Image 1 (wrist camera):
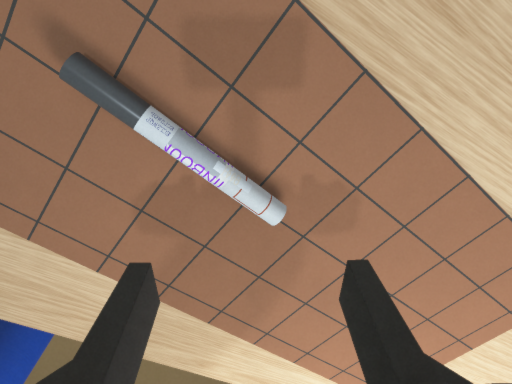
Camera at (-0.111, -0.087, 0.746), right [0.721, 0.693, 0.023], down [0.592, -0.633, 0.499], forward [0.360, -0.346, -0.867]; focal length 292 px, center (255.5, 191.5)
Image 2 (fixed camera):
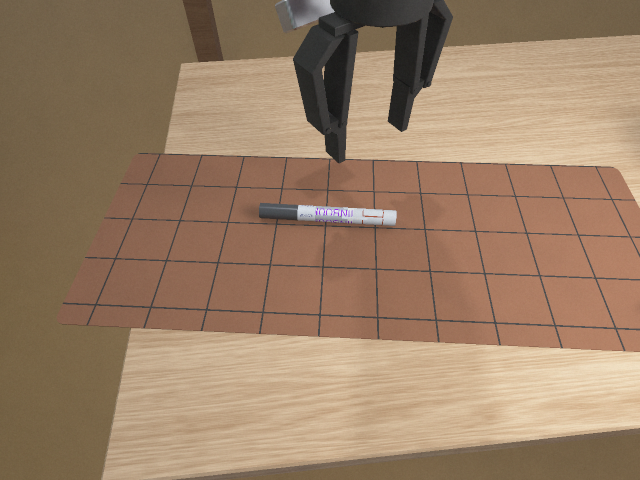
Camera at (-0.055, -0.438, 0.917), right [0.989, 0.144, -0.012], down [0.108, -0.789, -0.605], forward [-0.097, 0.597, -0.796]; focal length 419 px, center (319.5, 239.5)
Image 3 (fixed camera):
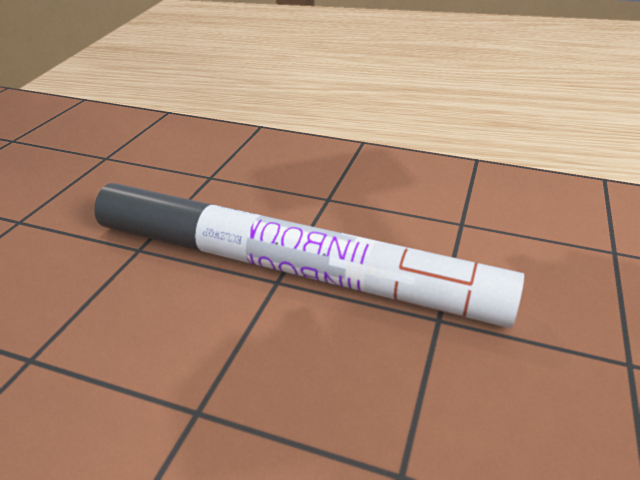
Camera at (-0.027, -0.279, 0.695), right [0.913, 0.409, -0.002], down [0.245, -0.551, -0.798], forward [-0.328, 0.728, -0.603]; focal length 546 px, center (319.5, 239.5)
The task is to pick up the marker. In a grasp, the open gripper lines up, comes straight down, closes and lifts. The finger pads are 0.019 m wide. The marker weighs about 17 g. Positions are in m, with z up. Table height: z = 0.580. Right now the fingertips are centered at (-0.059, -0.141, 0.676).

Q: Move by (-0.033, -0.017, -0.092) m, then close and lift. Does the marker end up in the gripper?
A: Yes

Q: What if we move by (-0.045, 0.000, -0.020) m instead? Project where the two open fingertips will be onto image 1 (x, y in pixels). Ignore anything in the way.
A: (59, 174) and (245, 173)

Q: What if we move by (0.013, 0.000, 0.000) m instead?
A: (187, 301) and (365, 299)

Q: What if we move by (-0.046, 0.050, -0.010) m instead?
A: (125, 59) and (375, 59)

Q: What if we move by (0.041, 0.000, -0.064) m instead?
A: (246, 231) and (354, 230)

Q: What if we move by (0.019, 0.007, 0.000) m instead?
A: (213, 299) and (391, 296)
